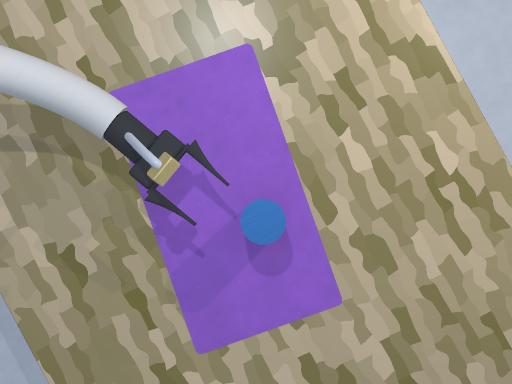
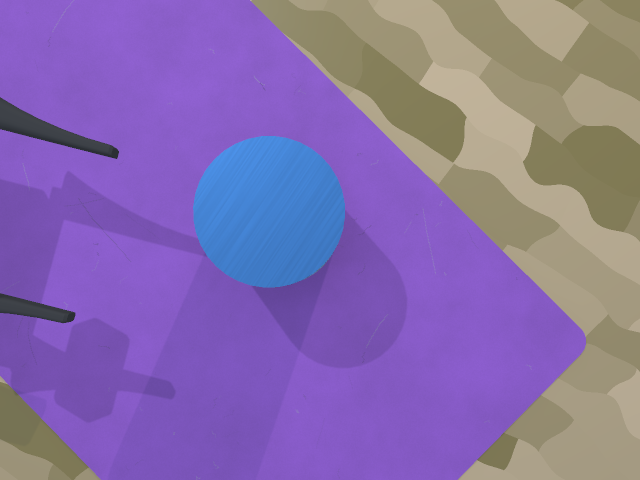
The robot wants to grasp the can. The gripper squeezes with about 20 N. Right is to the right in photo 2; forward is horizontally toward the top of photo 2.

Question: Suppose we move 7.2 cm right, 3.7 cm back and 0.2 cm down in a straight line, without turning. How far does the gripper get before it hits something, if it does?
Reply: About 4.6 cm
